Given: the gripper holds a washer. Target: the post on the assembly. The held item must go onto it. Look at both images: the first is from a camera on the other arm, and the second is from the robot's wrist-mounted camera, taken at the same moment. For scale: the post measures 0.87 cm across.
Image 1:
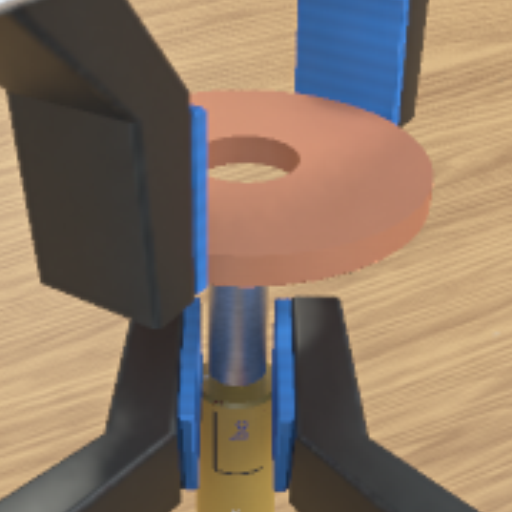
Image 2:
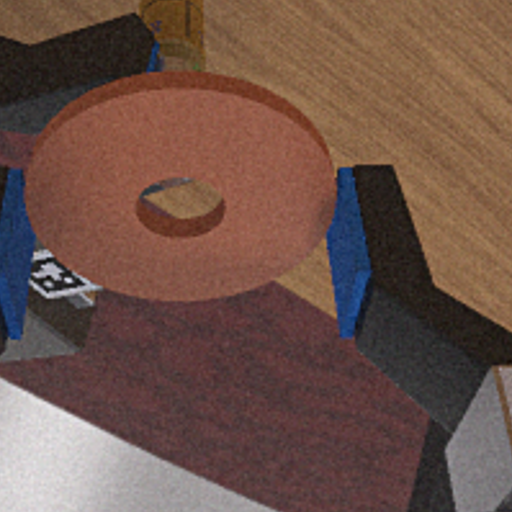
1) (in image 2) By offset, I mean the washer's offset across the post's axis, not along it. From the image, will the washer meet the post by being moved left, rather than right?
Yes
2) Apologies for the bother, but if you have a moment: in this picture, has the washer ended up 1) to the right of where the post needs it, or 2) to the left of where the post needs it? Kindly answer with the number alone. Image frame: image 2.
1
